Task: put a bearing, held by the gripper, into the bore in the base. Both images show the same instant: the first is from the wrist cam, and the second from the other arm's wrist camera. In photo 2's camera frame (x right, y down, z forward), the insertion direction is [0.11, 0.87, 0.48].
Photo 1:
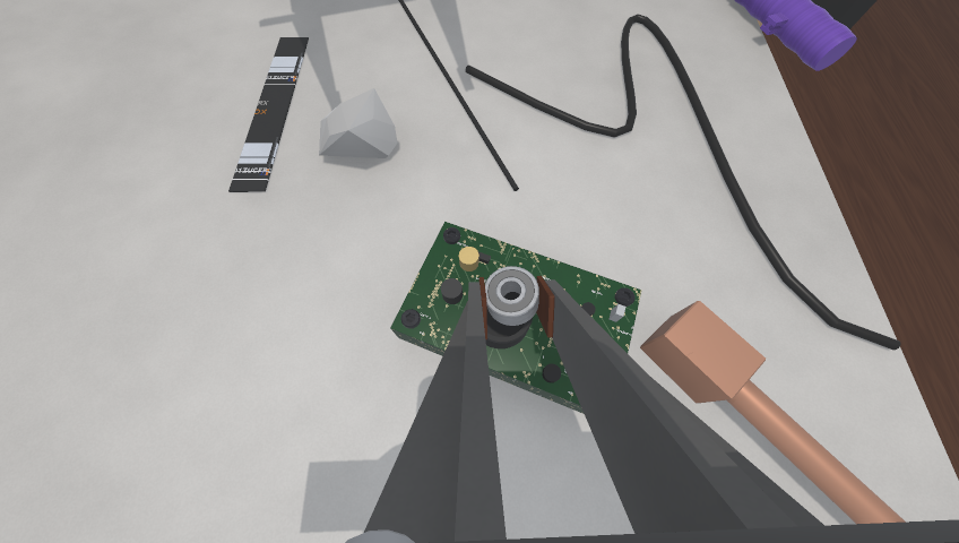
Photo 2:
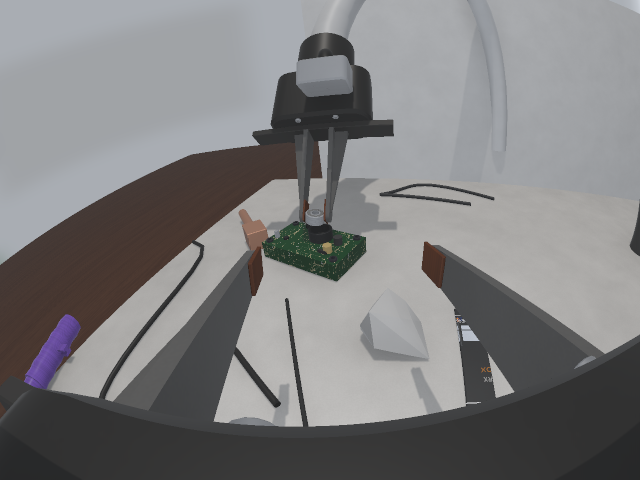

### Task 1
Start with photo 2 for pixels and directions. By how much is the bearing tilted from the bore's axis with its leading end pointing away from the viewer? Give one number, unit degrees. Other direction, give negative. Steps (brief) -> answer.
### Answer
If it were straight, the bearing would be seen about 65° from end-on
It's seen about 59° from end-on
Its rear end leans 65 - 59 = 6° toward the viewer, so its leading end points away from the viewer
Answer: +6
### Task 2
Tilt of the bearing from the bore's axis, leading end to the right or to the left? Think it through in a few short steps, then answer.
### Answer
Leading end at [315, 221]
10 mm back along its center line: [315, 210]
If it were straight, that would be at [313, 210]
The difference has a component of 1.6 px to the right
At about 1.22 px/mm, that's 1.6 / 1.22 = 1.3 mm
Its rear end leans asin(1.3 / 10) = 7° that way, so its leading end points to the left
Answer: left
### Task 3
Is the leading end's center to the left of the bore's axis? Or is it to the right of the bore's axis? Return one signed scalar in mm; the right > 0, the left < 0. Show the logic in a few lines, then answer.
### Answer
Leading end at [315, 221], bore at [319, 228]
Gap along the axis ≈ 7.5 mm
Pushed straight in, it lands at [316, 229]
Its miss has a component of 3.8 px to the left
Scale that way ≈ 1.18 px/mm
Offset = 3.8 / 1.18 = 3.2 mm
Answer: -3.2
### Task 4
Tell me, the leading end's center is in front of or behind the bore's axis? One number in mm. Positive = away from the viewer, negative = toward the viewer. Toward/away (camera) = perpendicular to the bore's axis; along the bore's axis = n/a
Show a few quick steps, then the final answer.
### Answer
Photo 2: leading end at [315, 221], bore at [319, 228]
Photo 1: leading end at [512, 300], bore at [501, 311]
Let g be the gap along the axis, d the offset away from photo 2's camera, and s the offset to the right in photo 2
s ≈ -3.2 mm
In photo 2 it looks 6.6 mm out along the axis: 0.89 g + 0.45 d = 6.6
In photo 1 it looks 4.0 mm out along the axis: 0.31 g - 0.81 d - 0.49 s = 4.0
Solving: g = 7.5 mm, d = -0.1 mm
Answer: -0.1
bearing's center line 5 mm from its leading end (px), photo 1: [511, 294]
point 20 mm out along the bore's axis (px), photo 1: [506, 289]
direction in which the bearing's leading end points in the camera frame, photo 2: [-0.03, 0.83, 0.56]
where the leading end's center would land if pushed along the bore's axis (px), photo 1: [510, 308]
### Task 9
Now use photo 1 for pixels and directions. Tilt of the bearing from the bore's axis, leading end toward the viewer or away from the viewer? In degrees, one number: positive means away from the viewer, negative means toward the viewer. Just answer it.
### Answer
-1
